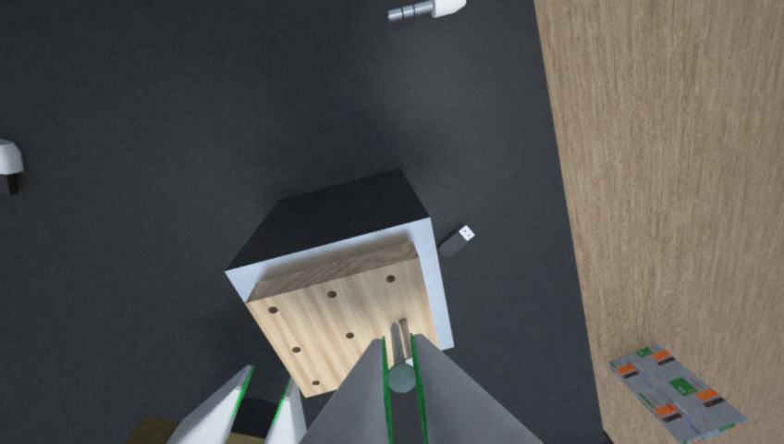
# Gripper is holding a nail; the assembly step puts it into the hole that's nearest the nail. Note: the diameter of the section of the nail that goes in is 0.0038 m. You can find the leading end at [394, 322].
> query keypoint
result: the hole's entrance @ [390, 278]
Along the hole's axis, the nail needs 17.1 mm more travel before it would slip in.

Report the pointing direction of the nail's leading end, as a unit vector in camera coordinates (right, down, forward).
[-0.05, -0.06, 1.00]
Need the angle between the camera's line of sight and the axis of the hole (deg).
38.0
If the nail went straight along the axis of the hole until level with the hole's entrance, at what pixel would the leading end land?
[389, 295]
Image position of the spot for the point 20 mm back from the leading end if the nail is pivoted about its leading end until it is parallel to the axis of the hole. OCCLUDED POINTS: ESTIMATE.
[401, 365]
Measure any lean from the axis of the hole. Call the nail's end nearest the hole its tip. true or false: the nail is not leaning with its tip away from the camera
false
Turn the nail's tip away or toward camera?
toward
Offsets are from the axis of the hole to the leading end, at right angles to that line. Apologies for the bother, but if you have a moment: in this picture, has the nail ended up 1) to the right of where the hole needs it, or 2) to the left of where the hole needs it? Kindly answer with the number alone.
2
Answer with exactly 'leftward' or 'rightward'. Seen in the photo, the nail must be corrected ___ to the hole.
rightward
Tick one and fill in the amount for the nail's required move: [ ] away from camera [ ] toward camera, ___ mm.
Toward camera, 10 mm
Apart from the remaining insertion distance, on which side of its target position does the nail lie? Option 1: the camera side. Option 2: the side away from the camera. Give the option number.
2
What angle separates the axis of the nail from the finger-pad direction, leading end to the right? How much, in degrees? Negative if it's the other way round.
-1.4
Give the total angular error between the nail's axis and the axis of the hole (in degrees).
22.5
